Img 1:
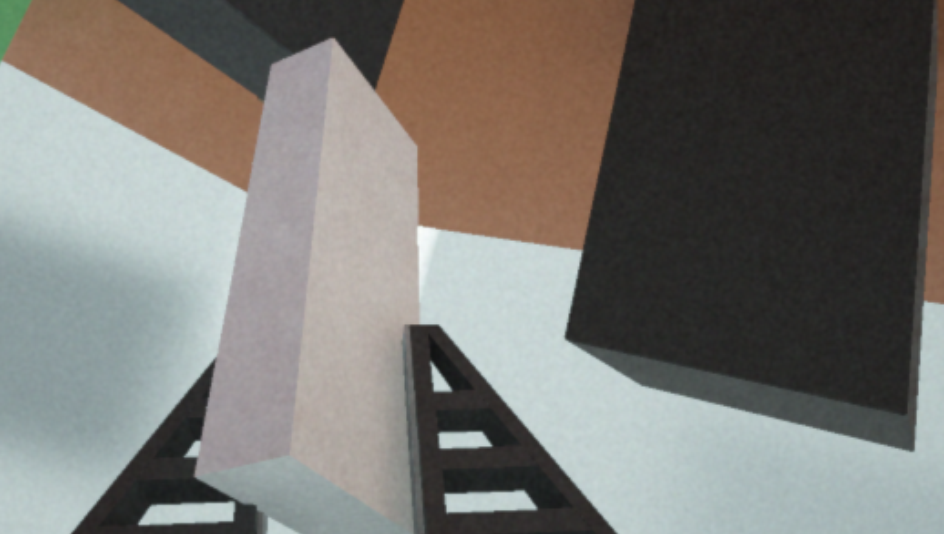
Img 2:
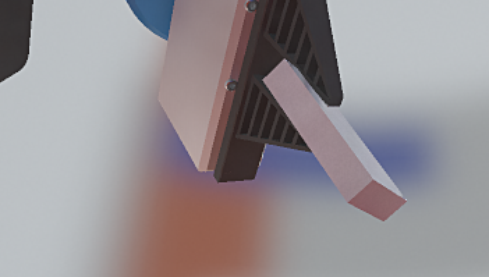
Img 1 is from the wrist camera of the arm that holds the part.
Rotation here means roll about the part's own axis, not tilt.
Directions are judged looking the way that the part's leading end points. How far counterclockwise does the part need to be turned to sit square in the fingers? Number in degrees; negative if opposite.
-32
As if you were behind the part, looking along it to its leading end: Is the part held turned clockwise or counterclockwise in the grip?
counterclockwise
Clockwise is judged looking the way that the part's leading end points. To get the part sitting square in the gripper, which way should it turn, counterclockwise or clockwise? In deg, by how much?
clockwise, 32°
